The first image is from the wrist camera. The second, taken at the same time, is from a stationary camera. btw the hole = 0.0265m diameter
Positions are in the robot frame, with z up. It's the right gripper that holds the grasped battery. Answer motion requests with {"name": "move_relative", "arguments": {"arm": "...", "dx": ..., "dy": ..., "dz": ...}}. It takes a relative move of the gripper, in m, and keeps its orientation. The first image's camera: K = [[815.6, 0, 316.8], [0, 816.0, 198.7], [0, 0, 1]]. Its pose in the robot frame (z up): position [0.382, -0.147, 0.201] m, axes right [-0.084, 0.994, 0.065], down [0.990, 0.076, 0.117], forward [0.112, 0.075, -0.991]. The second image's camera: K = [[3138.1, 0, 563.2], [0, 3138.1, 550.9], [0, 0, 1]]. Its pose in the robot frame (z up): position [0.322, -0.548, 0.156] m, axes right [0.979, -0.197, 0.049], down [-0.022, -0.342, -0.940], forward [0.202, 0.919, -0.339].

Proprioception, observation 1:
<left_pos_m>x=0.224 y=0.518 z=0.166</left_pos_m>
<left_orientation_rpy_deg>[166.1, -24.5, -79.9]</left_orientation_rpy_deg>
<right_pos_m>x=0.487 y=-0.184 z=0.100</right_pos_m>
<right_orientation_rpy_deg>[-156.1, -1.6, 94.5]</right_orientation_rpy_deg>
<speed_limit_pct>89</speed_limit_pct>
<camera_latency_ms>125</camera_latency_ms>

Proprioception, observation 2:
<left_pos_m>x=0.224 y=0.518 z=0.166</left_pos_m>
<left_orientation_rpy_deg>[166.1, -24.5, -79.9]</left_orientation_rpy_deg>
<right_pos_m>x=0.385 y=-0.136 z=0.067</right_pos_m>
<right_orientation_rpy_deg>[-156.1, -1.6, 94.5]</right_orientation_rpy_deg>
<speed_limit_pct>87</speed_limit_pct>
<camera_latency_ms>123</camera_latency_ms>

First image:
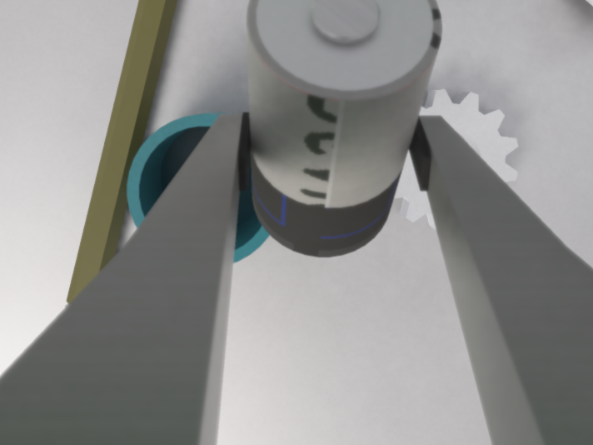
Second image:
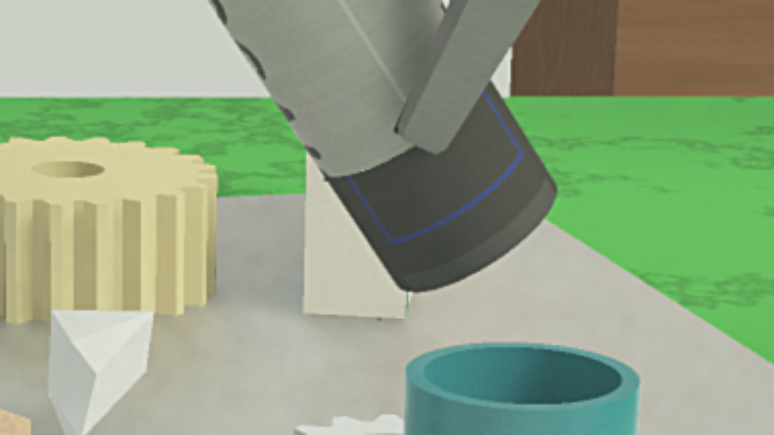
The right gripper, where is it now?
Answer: x=0.385 y=-0.136 z=0.067
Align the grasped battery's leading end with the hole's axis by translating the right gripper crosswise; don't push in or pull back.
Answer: {"name": "move_relative", "arguments": {"arm": "right", "dx": 0.003, "dy": -0.022, "dz": 0.000}}
